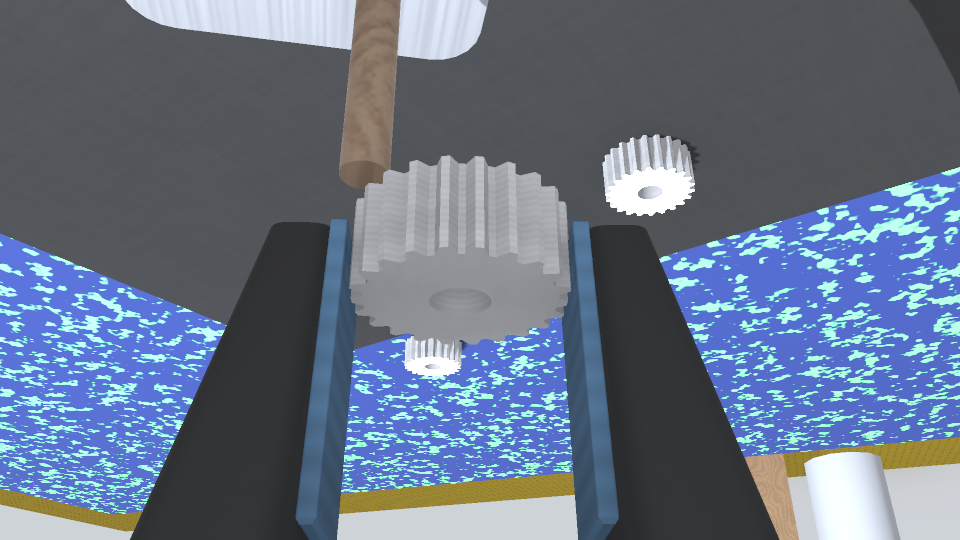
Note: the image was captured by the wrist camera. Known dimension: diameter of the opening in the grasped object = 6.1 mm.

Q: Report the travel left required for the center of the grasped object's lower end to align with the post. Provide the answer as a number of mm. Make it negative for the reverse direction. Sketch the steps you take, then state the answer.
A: Leading end at (461,218), post at (364,175)
Gap along the axis ≈ 3.7 mm
Pushed straight on, it lands at (461,188)
Its miss has a component of 97.8 px right
Scale that way ≈ 9.73 px/mm
Offset = 97.8 / 9.73 = 10.1 mm
Final answer: +10.1

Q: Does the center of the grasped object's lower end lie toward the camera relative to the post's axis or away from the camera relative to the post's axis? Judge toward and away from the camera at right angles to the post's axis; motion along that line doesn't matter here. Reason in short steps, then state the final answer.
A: Leading end at (461,218), post at (364,175)
Gap along the axis ≈ 3.7 mm
Pushed straight on, it lands at (461,188)
Its miss has a component of 8.0 px away from the camera
Scale that way ≈ 5.49 px/mm
Offset = 8.0 / 5.49 = 1.5 mm
Final answer: Away

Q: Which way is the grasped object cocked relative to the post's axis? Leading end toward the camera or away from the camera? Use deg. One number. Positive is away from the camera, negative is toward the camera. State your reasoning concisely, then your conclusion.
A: If it were straight, the grasped object would be seen about 58° from end-on
It's seen about 58° from end-on
Its back end leans 58 - 58 = 0°
Final answer: 0

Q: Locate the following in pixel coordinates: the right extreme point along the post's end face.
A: (389,176)

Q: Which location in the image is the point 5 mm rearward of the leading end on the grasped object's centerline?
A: (460,261)

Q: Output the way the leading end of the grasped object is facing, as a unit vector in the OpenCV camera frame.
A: [0.00, -0.88, 0.47]

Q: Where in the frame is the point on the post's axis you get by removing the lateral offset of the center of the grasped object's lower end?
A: (361,205)
